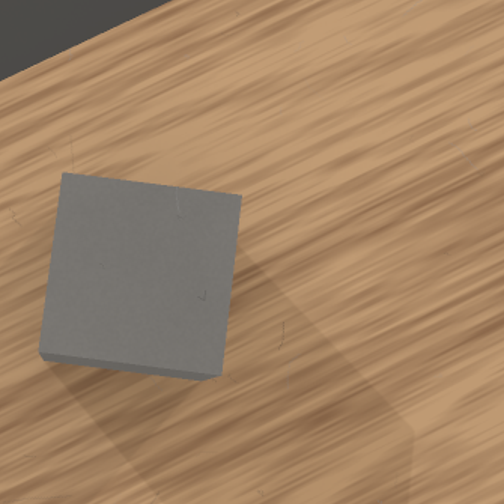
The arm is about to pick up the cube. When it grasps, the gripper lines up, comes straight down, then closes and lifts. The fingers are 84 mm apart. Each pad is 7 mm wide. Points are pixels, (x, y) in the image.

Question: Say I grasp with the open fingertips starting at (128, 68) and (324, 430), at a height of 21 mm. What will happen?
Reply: A finger catches its edge, and pushes it aside.
